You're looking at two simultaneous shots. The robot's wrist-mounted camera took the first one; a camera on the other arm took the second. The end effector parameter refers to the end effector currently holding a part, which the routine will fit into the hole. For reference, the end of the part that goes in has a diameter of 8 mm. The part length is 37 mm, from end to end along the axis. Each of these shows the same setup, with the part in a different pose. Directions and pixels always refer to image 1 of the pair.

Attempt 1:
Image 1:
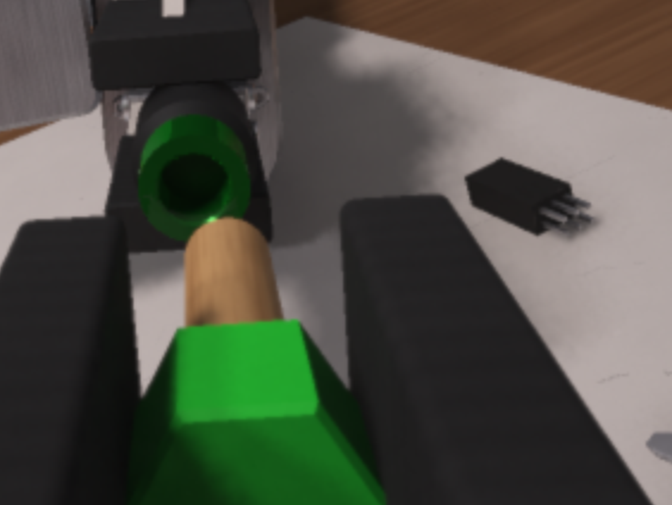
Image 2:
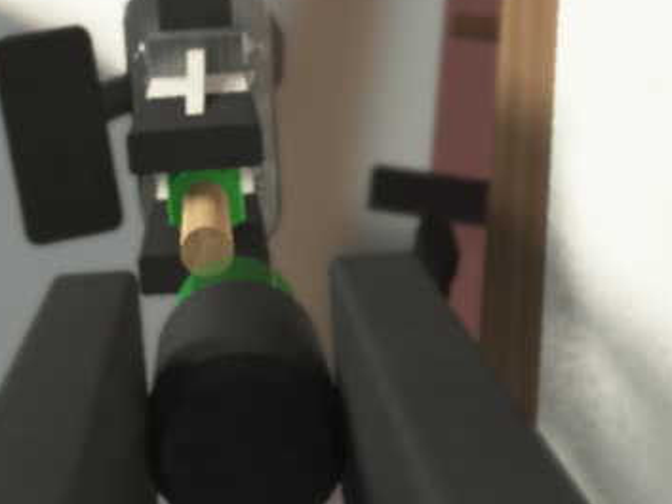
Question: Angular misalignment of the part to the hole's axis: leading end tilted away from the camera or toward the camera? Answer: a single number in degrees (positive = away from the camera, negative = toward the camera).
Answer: 1
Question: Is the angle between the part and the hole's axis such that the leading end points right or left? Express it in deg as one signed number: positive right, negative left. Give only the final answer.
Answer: 0
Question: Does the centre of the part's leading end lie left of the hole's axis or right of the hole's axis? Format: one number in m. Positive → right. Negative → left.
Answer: 0.003
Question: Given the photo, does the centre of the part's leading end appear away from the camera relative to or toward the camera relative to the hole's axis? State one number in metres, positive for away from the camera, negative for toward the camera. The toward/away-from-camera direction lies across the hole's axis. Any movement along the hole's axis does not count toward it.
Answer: -0.004
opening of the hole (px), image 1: (194,189)

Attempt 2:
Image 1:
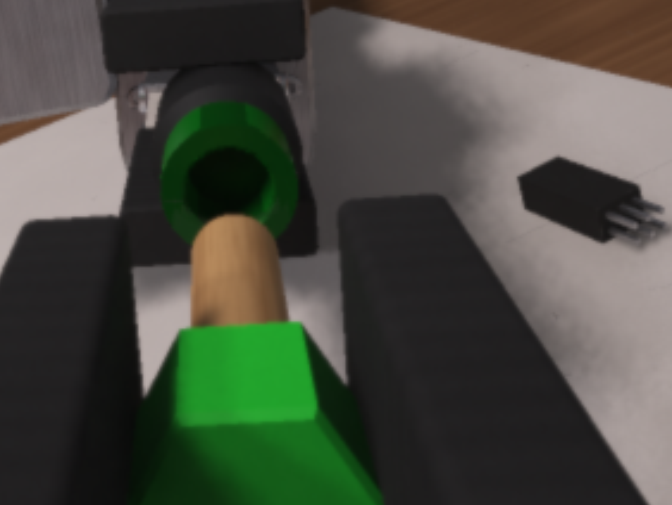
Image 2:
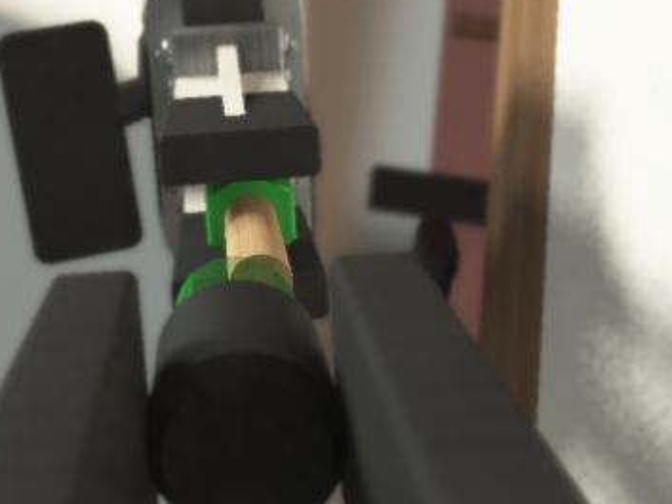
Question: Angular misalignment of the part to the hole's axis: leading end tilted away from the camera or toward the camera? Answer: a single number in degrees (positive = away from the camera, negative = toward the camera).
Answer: 0
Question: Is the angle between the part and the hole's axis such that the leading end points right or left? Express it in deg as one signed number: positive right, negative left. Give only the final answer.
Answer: 0
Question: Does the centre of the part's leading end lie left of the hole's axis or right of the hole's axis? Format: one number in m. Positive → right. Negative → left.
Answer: 0.000
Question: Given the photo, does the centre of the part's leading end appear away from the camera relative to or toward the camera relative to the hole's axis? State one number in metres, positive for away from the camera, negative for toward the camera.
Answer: 0.003
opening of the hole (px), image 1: (229,191)
